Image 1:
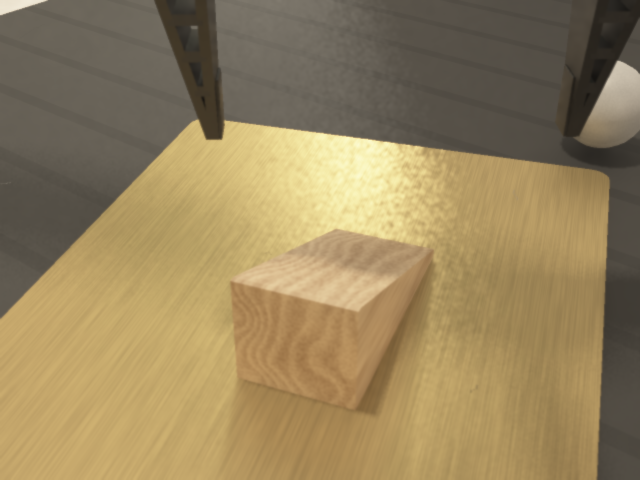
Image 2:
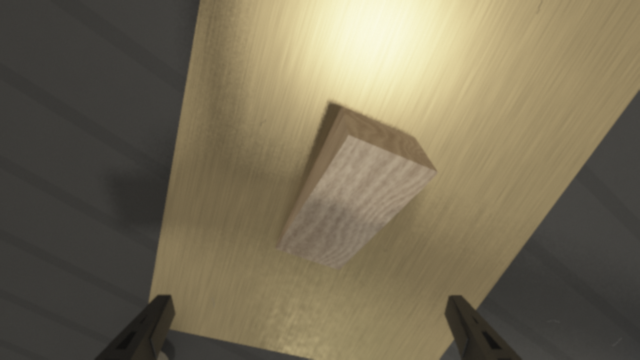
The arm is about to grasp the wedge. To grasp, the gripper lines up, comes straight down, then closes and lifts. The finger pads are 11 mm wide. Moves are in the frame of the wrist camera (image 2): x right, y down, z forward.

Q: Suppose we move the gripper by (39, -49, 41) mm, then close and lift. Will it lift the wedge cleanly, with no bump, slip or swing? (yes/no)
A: yes
